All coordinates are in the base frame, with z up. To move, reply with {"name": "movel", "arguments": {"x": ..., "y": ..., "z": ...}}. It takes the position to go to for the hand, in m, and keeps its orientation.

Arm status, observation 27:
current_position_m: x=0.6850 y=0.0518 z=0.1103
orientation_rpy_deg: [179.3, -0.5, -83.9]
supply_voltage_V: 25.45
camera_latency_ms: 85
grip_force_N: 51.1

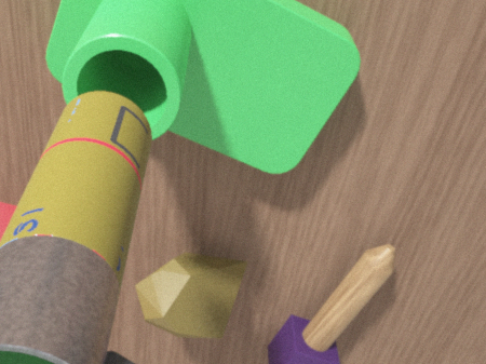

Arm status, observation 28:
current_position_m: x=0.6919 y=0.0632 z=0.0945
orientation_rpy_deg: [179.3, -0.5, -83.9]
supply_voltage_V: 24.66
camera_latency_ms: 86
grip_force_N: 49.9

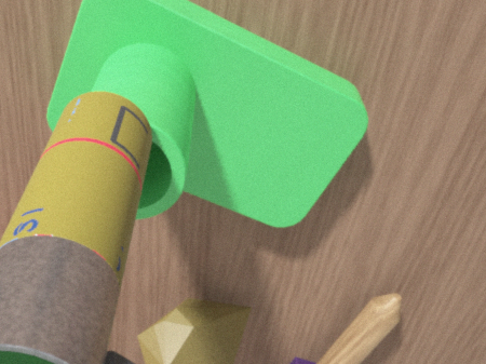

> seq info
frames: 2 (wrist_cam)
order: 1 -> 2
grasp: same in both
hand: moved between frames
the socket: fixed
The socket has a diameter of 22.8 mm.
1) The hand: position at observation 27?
x=0.6850 y=0.0518 z=0.1103
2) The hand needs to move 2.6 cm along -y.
{"name": "movel", "arguments": {"x": 0.6919, "y": 0.0372, "z": 0.0945}}
